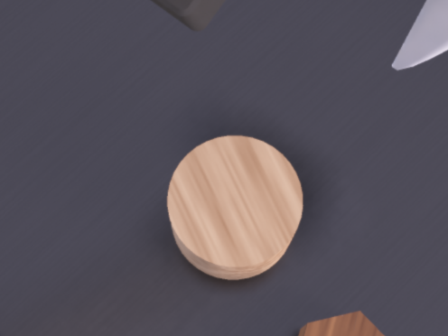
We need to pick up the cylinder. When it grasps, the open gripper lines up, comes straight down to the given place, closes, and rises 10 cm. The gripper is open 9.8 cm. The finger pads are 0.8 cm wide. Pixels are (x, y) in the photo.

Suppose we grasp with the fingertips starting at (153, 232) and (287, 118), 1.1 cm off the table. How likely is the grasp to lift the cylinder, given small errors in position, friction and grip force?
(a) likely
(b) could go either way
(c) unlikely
b
